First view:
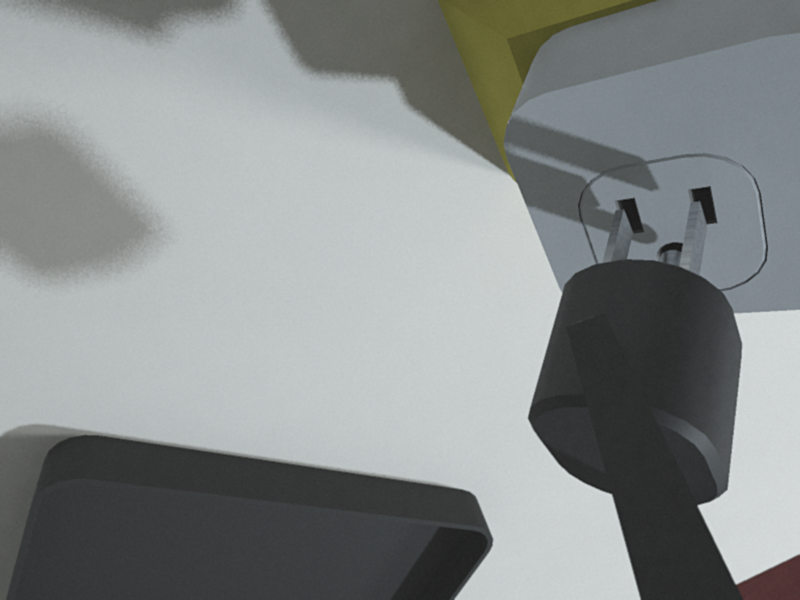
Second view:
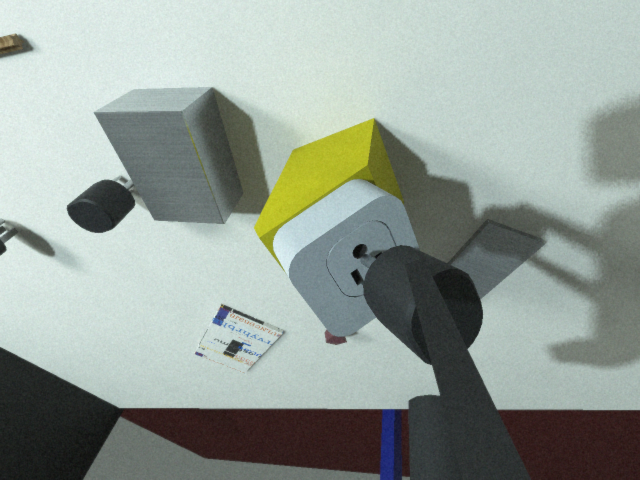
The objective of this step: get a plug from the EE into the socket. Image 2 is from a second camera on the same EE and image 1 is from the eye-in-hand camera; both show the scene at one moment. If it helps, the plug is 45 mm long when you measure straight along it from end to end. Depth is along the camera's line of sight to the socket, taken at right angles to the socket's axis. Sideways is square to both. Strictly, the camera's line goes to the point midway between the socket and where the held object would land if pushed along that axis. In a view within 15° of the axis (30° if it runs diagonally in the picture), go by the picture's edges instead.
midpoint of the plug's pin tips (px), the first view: (667, 235)
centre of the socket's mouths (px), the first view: (670, 232)
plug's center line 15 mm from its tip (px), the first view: (654, 301)
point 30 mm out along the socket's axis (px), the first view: (657, 355)
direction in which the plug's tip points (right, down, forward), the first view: [0.35, -0.80, 0.49]
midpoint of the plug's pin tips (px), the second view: (371, 269)
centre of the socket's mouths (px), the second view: (365, 260)
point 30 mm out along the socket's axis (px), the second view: (406, 301)
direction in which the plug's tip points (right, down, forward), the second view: [-0.40, -0.31, 0.87]
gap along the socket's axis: 3.7 mm
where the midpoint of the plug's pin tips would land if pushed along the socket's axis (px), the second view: (366, 264)
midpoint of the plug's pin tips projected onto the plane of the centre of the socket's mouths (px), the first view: (668, 223)
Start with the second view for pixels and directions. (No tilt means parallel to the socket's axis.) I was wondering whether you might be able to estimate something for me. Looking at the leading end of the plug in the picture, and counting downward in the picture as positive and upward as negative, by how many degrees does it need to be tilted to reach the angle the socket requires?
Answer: -6.7°
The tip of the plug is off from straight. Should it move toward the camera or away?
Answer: toward
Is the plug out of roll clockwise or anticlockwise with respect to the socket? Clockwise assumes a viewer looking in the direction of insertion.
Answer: anticlockwise
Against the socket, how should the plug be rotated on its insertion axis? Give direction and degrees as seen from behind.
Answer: Clockwise 1.5°
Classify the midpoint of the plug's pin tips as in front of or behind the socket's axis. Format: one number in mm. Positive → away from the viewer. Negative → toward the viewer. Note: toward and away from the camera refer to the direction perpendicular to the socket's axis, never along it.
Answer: 2.3
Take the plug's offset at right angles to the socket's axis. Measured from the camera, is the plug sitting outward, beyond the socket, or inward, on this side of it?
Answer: Outward
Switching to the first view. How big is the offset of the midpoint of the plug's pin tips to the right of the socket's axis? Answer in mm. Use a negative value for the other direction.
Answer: -0.5
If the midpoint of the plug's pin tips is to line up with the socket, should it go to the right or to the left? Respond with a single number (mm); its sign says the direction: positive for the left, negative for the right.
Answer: -0.5
